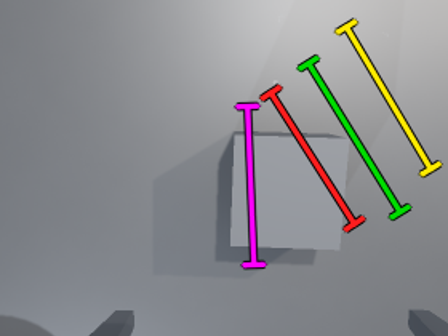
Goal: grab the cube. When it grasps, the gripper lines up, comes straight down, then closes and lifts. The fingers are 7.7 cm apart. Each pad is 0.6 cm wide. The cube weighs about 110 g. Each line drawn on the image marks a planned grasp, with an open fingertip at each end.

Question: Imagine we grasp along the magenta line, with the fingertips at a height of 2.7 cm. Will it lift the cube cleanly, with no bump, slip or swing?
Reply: Yes
